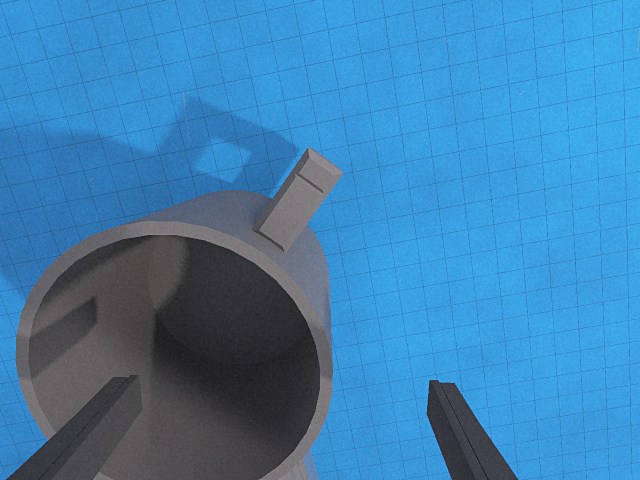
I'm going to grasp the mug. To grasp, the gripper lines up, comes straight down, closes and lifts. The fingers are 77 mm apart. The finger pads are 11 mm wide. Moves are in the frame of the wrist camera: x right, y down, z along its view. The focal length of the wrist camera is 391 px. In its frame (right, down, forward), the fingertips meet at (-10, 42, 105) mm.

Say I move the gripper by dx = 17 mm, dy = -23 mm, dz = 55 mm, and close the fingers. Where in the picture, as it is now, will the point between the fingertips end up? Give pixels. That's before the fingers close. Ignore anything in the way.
(337, 285)

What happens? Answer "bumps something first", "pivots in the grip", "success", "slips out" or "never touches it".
success
